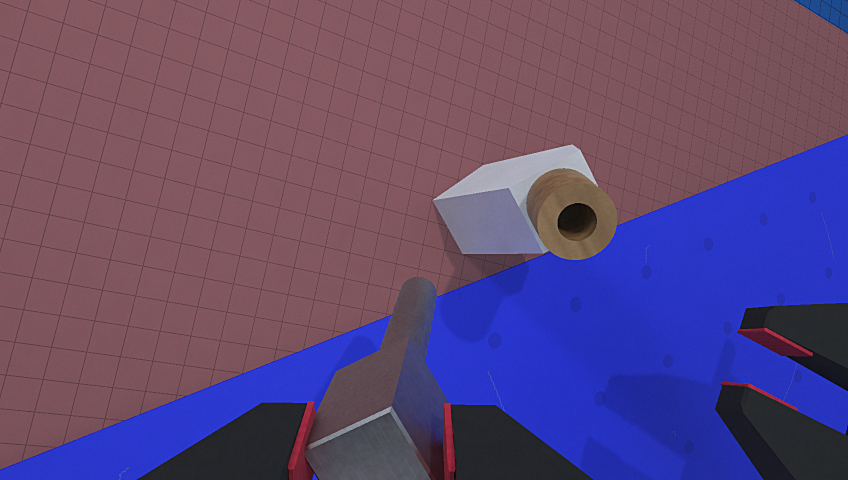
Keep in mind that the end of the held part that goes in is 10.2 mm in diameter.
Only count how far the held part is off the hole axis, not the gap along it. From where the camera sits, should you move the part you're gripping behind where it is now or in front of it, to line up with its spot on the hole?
In front
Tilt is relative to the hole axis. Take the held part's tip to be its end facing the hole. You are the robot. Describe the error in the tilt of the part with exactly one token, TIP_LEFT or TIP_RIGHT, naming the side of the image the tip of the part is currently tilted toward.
TIP_RIGHT
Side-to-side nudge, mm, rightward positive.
46.6 mm
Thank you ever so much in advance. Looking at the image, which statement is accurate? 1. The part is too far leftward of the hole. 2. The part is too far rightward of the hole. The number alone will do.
1
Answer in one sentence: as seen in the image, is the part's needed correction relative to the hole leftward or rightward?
Its needed correction is rightward.
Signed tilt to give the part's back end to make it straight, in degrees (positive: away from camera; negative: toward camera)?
+3°
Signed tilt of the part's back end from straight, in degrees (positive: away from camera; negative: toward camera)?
-3°
